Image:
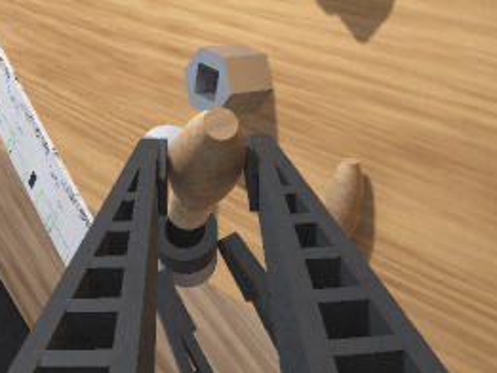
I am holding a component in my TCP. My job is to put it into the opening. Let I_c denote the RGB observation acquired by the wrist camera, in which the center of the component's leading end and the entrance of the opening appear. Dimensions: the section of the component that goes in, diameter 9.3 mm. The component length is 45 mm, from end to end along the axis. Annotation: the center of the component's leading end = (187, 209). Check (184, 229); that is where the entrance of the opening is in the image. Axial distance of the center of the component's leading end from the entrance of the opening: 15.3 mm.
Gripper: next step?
Tilt the component's rear end 8 deg left and 3 deg away from the camera, pivoting on its tip. Move the component 1.0 mm left and 1.1 mm away from the camera. Then slide it straight in.
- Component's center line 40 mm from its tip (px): (216, 135)
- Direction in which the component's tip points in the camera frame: [-0.11, 0.45, 0.89]
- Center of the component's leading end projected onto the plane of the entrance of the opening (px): (189, 233)
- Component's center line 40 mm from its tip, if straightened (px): (181, 127)
